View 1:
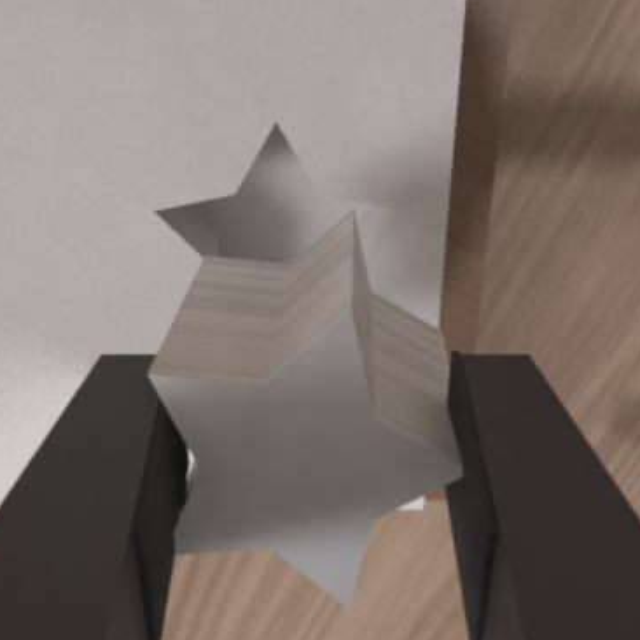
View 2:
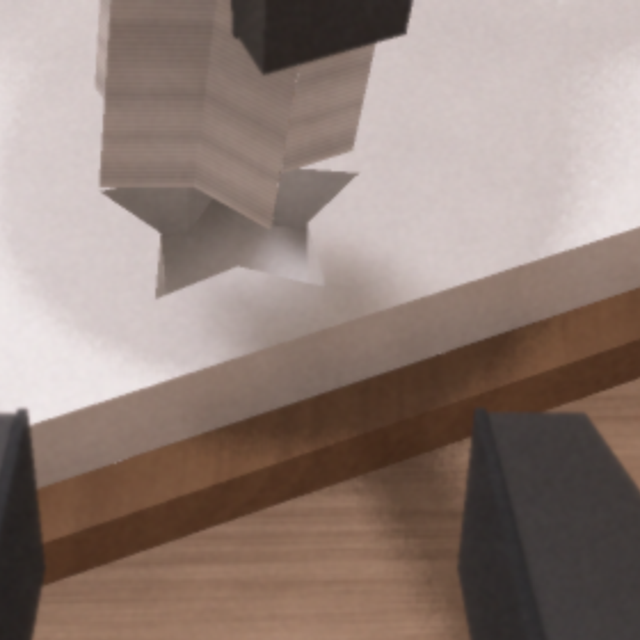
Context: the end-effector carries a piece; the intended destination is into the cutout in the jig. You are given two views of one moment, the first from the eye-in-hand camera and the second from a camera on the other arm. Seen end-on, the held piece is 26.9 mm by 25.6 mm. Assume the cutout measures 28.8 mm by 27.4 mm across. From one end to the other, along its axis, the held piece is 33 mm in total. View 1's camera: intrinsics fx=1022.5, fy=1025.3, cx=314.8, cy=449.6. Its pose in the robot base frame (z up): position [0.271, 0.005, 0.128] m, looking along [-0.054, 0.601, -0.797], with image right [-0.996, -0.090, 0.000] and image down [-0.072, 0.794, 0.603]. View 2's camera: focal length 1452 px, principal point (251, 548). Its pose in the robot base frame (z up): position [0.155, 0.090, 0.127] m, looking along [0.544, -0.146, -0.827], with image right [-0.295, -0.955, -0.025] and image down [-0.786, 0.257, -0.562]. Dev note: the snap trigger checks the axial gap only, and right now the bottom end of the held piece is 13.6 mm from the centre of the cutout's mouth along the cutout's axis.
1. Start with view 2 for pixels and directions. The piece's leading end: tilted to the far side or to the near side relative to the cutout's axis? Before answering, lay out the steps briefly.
If it were straight, the piece would be seen about 50° from end-on
It's seen about 56° from end-on
Its rear end leans 56 - 50 = 6° to the far side, so its leading end points to the near side
Answer: Near side

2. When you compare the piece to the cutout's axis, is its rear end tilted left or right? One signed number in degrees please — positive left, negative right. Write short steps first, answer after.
Leading end at (213, 142)
10 mm back along its center line: (224, 51)
If it were straight, that would be at (207, 57)
The difference has a component of 17.2 px right
At about 10.71 px/mm, that's 17.2 / 10.71 = 1.6 mm
Its rear end leans asin(1.6 / 10) = 9° that way, so its leading end points left
Answer: -9

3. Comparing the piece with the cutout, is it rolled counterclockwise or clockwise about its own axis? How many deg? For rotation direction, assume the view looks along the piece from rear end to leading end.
Clockwise, 17 degrees

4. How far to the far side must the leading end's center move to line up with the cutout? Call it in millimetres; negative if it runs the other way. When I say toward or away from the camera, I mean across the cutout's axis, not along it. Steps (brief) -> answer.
View 2: leading end at (213, 142), cutout at (232, 211)
View 1: leading end at (312, 330), cutout at (278, 248)
Let g be the gap along the axis, d the offset away from view 2's camera, and s the offset to the right in view 2
s ≈ -1.6 mm
In view 2 it looks 6.7 mm out along the axis: 0.74 g + 0.68 d = 6.7
In view 1 it looks 4.3 mm across the axis (right is positive): -0.97 d + 0.26 s = 4.3
Solving: g = 13.5 mm, d = -4.9 mm
Answer: 4.9

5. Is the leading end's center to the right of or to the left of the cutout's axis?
Left

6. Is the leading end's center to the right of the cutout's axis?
No
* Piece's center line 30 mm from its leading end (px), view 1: (298, 453)
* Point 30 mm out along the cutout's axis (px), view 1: (270, 389)
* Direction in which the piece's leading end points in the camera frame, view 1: [0.04, -0.45, 0.89]
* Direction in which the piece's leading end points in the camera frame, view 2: [-0.13, 0.64, 0.76]
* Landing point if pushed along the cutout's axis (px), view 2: (219, 244)
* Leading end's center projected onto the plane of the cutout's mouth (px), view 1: (312, 272)

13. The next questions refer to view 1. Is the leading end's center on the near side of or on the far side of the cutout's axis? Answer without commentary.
Far side

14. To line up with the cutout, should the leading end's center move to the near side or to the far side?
Near side
